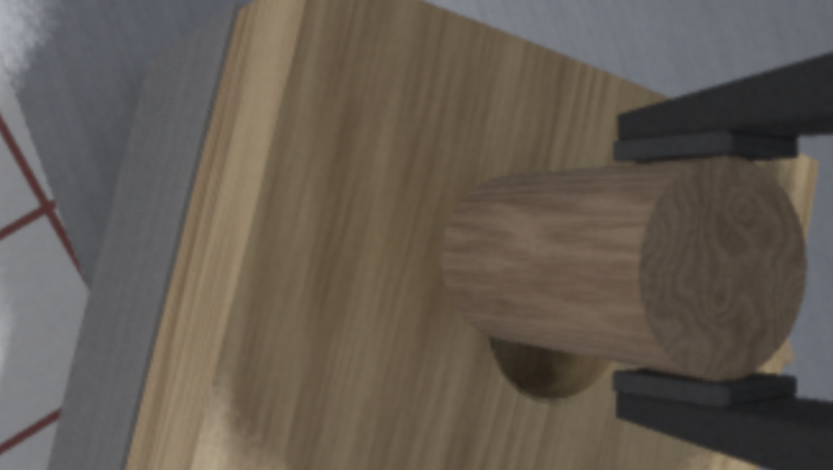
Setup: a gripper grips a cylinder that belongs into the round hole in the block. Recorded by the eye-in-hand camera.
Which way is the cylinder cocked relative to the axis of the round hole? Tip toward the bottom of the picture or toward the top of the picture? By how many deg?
0°

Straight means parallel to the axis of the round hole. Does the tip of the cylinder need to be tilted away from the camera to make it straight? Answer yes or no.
no

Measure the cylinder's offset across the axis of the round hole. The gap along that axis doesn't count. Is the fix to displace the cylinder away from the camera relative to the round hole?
Yes

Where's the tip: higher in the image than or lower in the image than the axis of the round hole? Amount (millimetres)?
Higher, 8.4 mm

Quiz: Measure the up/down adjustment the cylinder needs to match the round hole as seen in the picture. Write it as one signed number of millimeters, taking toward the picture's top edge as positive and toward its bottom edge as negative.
-8.4 mm

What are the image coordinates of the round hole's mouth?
(562,318)

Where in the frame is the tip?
(515,257)

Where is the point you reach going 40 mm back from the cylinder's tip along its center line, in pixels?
(683,266)

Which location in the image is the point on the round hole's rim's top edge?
(569,237)

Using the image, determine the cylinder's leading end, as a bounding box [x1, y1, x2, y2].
[441, 175, 584, 339]

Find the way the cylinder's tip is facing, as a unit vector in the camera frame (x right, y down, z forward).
[-0.27, -0.01, 0.96]

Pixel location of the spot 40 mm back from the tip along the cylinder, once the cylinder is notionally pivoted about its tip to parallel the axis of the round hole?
(696,265)

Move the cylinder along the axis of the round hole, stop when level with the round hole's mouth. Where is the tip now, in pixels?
(503,257)
